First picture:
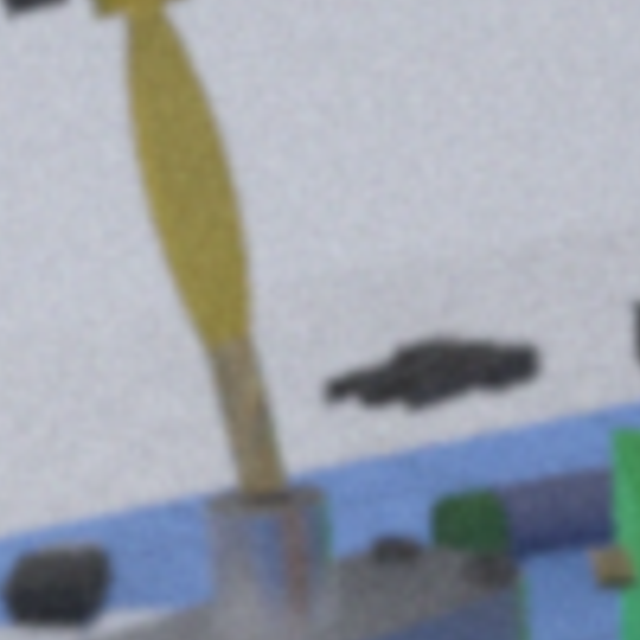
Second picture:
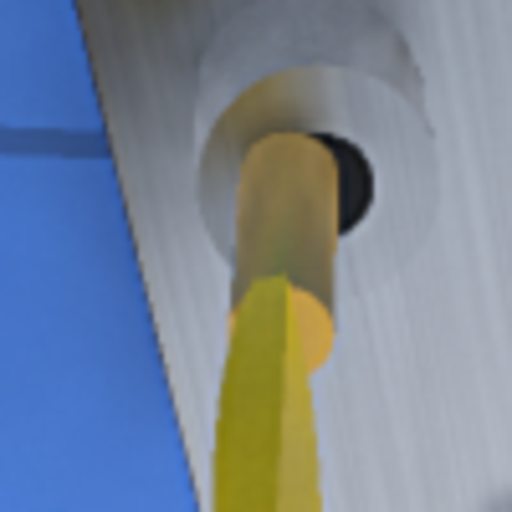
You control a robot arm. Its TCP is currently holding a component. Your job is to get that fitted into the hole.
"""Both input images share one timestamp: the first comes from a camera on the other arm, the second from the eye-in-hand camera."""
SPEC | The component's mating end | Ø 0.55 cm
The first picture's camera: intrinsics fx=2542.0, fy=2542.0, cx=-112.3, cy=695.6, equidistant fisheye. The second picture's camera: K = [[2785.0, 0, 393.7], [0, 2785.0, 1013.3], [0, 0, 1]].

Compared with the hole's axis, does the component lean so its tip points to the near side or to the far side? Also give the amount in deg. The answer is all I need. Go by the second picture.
7° to the near side
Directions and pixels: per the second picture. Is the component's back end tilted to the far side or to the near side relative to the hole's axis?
far side
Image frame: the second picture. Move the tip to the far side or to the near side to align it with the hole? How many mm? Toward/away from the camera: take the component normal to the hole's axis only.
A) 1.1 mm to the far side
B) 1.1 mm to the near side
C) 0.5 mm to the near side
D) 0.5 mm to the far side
A
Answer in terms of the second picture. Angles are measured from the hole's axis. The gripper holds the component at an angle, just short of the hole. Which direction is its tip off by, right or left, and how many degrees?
Right, 4 degrees
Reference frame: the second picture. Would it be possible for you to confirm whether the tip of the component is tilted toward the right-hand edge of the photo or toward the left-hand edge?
It is tilted toward the right-hand edge.
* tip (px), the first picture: (264, 487)
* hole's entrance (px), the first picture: (265, 498)
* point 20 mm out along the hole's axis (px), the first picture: (247, 317)
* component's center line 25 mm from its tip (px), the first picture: (209, 266)
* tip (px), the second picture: (289, 175)
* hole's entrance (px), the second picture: (319, 187)
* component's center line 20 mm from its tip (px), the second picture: (279, 363)
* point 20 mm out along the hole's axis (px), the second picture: (337, 330)
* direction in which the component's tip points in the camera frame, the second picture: [0.00, -0.69, 0.72]
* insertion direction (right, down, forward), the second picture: [-0.07, -0.60, 0.80]
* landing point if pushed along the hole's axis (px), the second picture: (289, 171)
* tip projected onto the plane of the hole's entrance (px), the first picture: (265, 493)
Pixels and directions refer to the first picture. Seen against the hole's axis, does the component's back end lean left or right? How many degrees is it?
8° left
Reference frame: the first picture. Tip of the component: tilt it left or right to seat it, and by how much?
Left by 8°
